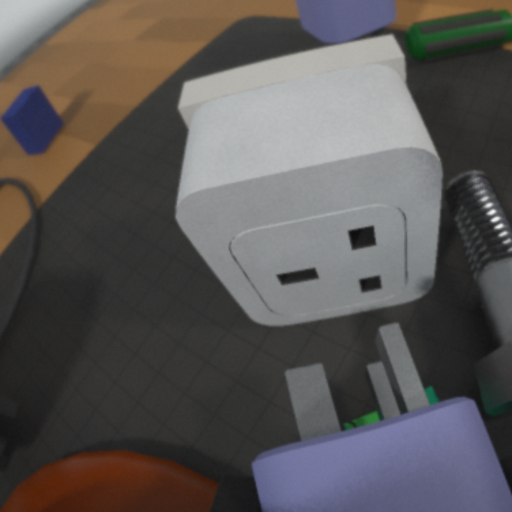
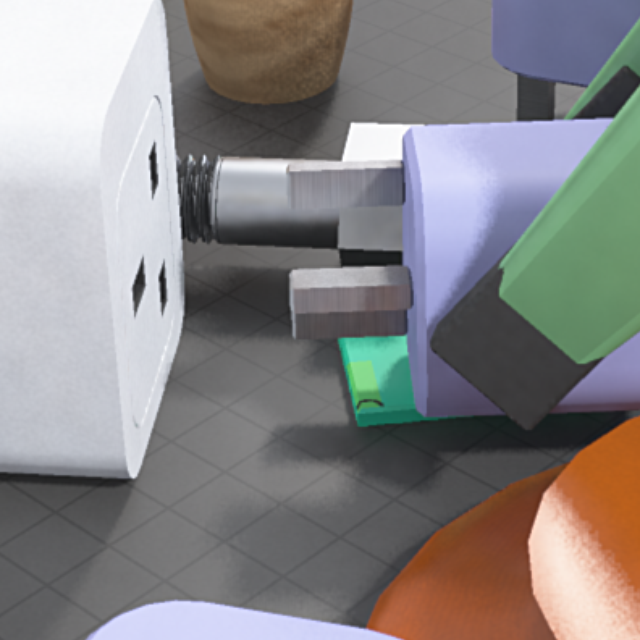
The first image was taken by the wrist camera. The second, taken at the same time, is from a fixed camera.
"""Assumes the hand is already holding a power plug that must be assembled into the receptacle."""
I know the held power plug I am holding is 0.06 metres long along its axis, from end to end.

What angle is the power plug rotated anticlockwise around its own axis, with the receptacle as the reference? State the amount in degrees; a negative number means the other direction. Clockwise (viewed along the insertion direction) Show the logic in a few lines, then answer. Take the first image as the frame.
Across its tip, its midline runs from (285, 372) to (387, 347)
Matched to the receptacle, that would run from (286, 375) to (387, 344)
So it's rolled about 11° clockwise
So: -11
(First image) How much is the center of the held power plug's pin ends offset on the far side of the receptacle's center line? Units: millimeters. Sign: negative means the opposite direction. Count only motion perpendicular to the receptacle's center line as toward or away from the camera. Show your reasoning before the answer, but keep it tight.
The first image: tip at (337, 360), receptacle at (328, 271)
The second image: tip at (289, 273), receptacle at (147, 261)
Let g be the gap along the axis, d the offset away from the first image's camera, and s the offset to the right in the first image
s ≈ -0.9 mm
In the first image it looks 19.8 mm out along the axis: 0.86 g + 0.5 d = 19.8
In the second image it looks 1.2 mm across the axis (down is positive): 0.9 d - 0.44 s = 1.2
Solving: g = 22.5 mm, d = 0.9 mm
So: 0.9
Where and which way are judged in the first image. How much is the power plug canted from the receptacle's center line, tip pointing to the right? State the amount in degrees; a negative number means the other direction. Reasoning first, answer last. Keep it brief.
Tip at (337, 360)
30 mm back along its center line: (377, 492)
If it were straight, that would be at (356, 497)
The difference has a component of 21.4 px to the right
At about 5.2 px/mm, that's 21.4 / 5.2 = 4.1 mm
Its back end leans asin(4.1 / 30) = 8° that way, so its tip points to the left
So: -8
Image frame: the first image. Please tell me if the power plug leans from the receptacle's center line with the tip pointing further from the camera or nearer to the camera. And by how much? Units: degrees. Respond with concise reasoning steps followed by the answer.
If it were straight, the power plug would be seen about 72° from end-on
It's seen about 71° from end-on
Its back end leans 72 - 71 = 1° nearer to the camera, so its tip points further from the camera
So: 1° further
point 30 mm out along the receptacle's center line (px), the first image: (345, 392)
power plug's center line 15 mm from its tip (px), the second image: (387, 270)
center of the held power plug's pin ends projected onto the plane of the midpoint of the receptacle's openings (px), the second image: (147, 268)
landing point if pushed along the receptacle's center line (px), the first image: (324, 273)
